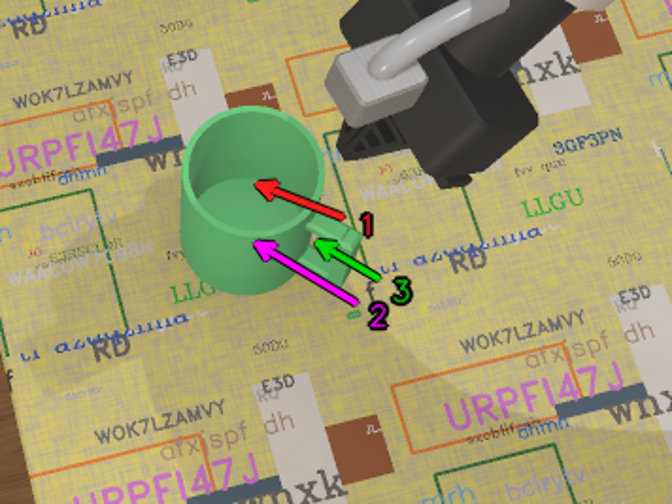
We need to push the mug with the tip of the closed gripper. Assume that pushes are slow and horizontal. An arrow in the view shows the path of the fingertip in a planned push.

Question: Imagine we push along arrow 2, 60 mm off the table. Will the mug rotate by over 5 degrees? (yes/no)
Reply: yes
